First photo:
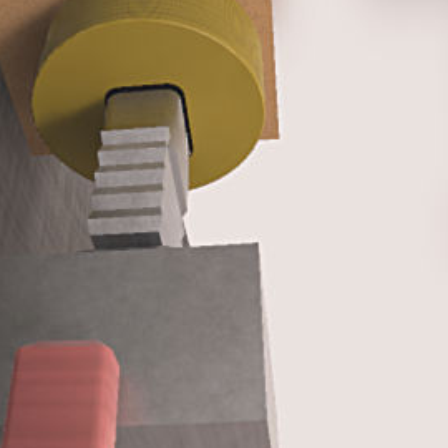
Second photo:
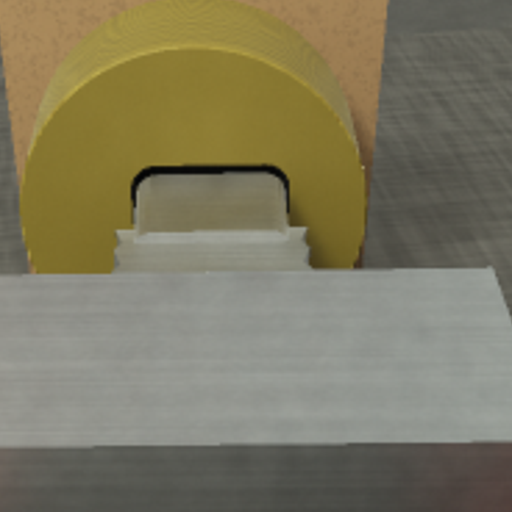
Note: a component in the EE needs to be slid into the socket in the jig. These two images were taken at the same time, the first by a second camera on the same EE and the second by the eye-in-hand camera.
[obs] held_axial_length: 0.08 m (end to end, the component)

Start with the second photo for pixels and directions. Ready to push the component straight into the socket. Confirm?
Yes. It's lined up and straight, so slide it straight in.
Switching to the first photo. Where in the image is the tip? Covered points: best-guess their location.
(149, 125)
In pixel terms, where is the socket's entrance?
(150, 125)
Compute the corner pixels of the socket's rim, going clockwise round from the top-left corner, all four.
(104, 90), (180, 84), (192, 157), (122, 162)
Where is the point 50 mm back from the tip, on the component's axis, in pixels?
(132, 330)
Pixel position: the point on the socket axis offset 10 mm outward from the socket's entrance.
(146, 159)
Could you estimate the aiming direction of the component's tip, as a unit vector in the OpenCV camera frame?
[-0.06, -0.72, 0.69]
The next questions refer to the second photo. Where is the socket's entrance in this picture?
(210, 220)
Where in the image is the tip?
(210, 221)
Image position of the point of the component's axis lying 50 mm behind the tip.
(213, 439)
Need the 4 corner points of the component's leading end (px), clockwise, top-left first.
(140, 175), (281, 172), (277, 265), (144, 267)
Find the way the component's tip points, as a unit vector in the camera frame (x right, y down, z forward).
[0.01, -0.69, 0.73]
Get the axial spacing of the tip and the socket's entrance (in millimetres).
0.2 mm
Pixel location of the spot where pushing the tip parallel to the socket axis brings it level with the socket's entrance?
(210, 221)
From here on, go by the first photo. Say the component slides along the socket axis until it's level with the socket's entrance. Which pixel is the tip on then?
(149, 125)
